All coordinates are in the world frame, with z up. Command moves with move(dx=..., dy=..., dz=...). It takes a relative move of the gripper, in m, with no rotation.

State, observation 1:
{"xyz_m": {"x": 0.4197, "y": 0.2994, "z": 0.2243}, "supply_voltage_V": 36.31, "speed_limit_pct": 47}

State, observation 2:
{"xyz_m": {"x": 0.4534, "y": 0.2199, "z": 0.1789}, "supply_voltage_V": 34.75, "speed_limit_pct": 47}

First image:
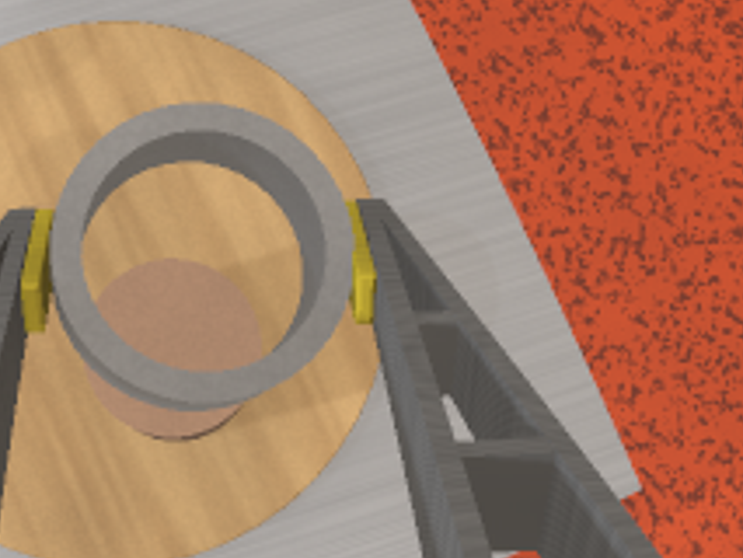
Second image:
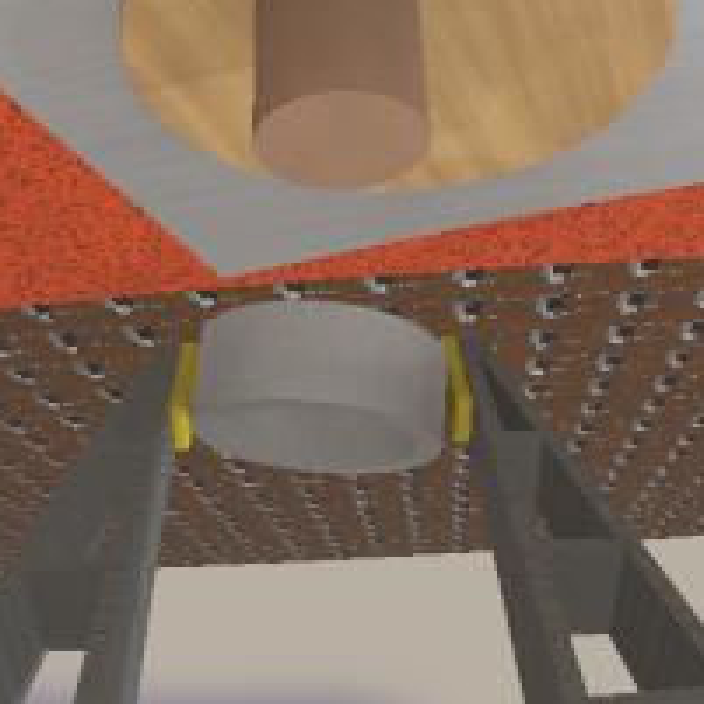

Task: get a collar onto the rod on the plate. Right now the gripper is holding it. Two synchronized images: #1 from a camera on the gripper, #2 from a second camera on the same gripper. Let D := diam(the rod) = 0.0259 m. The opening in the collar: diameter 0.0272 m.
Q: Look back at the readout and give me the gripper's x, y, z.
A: {"x": 0.4534, "y": 0.2199, "z": 0.1789}
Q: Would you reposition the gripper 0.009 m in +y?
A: move(dx=0.0000, dy=0.0090, dz=0.0000)
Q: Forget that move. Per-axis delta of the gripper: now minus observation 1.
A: {"x": 0.0337, "y": -0.0795, "z": -0.0454}
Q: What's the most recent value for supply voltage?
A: 34.75 V
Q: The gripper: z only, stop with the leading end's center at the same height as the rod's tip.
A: move(dx=0.0000, dy=0.0000, dz=-0.0296)
